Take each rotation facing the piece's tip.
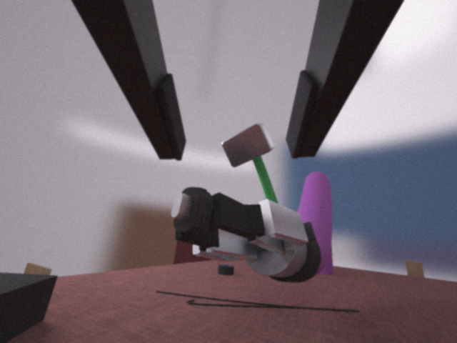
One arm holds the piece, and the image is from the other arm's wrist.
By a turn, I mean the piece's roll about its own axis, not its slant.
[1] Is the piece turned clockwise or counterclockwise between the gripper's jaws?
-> Clockwise
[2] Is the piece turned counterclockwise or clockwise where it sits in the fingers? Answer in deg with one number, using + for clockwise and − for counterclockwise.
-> 16.9
